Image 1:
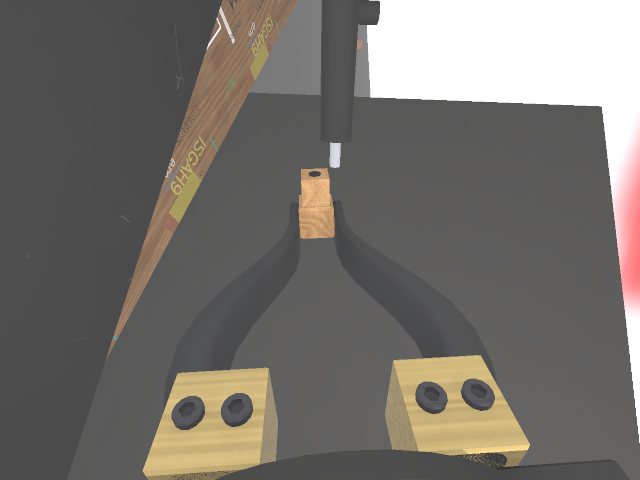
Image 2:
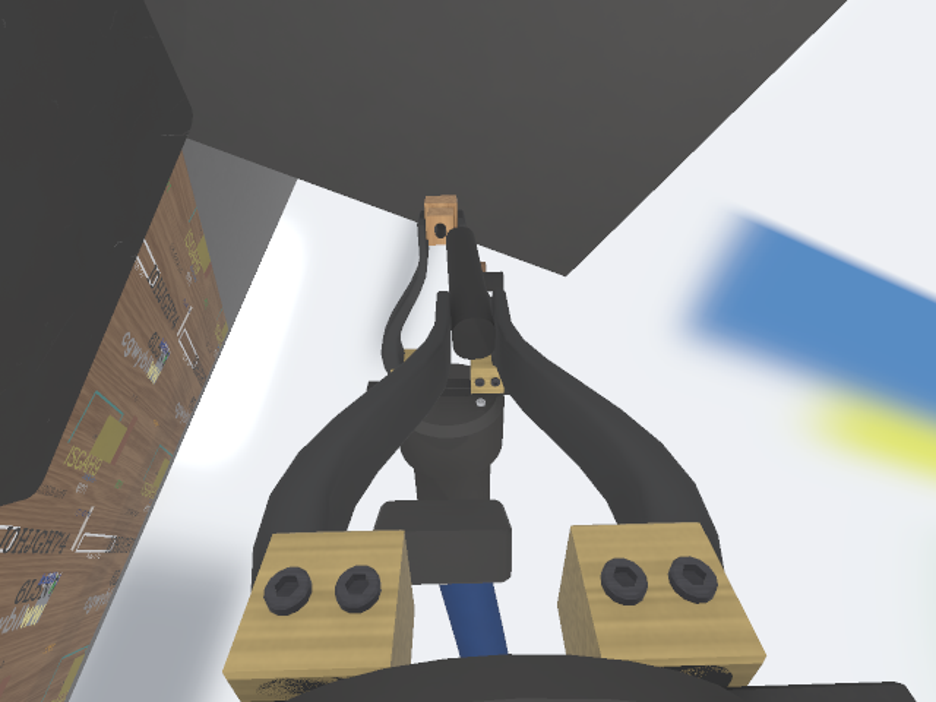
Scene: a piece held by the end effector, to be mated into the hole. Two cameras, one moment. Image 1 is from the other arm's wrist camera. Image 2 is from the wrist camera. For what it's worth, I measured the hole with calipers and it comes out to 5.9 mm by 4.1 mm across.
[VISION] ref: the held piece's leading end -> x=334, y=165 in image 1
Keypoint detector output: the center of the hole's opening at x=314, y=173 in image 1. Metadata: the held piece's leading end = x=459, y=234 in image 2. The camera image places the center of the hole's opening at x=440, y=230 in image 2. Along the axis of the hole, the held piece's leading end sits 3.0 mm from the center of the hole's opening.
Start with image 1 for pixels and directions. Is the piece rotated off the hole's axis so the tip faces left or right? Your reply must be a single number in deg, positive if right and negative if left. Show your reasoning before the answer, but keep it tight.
Tip at x=334, y=165
30 mm back along its center line: x=337, y=74
If it were straight, that would be at x=334, y=74
The difference has a component of 3.5 px right
At about 3.12 px/mm, that's 3.5 / 3.12 = 1.1 mm
Its tail end leans asin(1.1 / 30) = 2° that way, so its tip points left
Answer: -2
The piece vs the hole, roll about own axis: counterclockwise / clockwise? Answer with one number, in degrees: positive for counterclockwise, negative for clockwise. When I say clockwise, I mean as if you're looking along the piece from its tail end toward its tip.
0
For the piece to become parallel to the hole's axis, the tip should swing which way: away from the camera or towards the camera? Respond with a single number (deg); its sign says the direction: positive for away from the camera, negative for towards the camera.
1
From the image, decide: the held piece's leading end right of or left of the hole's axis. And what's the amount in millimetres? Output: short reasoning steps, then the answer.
Tip at x=334, y=165, hole at x=314, y=173
Gap along the axis ≈ 3.0 mm
Pushed straight in, it lands at x=334, y=173
Its miss has a component of 20.0 px right
Scale that way ≈ 2.68 px/mm
Offset = 20.0 / 2.68 = 7.5 mm
Answer: Right, 7.5 mm
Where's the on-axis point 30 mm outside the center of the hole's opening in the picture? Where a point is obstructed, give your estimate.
x=311, y=85
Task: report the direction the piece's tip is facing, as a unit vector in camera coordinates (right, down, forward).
[-0.01, 0.87, 0.49]
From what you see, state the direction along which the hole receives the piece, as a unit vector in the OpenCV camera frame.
[0.03, 0.86, 0.51]
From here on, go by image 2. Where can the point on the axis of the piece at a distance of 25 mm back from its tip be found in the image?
x=462, y=257
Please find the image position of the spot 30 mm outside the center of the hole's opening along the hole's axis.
x=438, y=260
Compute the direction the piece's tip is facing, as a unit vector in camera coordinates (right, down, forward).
[-0.06, -0.53, 0.84]
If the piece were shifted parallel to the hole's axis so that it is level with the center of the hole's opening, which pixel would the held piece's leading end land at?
x=459, y=231
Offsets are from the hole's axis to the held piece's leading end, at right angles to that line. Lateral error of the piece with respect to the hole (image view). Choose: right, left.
Right
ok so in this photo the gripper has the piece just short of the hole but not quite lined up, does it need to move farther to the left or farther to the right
farther to the left
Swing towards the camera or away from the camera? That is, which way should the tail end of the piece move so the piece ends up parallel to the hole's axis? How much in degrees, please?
Away, 1°
